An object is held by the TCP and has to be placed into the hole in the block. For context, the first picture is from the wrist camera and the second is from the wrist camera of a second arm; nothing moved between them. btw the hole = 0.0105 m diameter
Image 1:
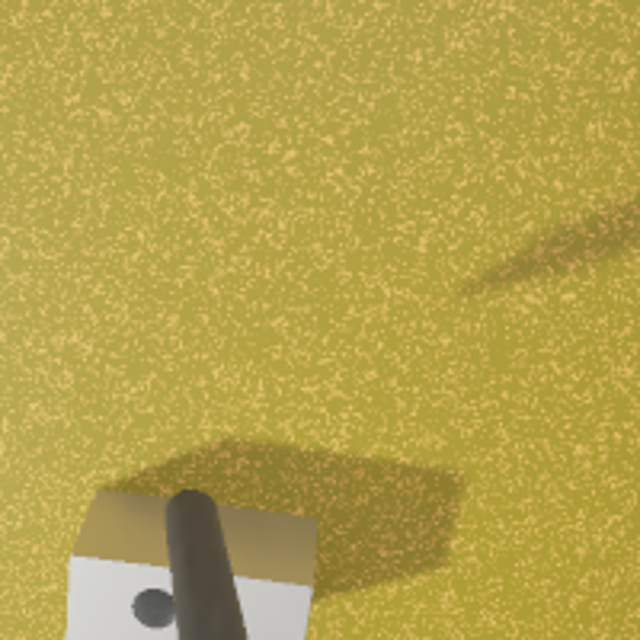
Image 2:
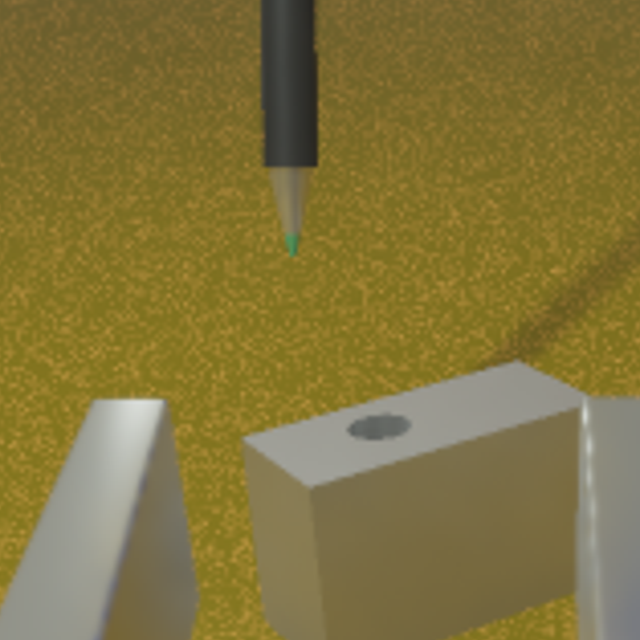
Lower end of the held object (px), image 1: (186,490)
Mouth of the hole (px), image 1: (155,608)
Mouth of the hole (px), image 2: (379,427)
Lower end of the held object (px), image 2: (293,256)
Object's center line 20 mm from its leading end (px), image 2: (290,144)
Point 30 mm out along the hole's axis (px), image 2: (365,248)
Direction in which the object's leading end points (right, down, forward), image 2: [0.01, 0.98, 0.20]
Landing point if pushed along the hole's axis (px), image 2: (302,355)
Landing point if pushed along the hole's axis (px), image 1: (197,451)
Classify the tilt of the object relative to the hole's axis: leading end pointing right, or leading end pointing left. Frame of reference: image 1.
Left
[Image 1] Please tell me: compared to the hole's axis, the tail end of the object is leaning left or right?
Right
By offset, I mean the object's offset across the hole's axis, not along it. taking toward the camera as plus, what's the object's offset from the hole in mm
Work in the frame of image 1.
+39.5 mm
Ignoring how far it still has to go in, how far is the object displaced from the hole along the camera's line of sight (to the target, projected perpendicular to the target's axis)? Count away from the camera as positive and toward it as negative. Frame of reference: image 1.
-39.5 mm
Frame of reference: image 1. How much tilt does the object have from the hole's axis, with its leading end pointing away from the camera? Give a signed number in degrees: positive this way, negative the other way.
11
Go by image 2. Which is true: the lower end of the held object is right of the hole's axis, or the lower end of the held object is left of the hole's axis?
Left
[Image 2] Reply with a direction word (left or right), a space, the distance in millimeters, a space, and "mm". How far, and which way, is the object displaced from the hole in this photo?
left 12.0 mm
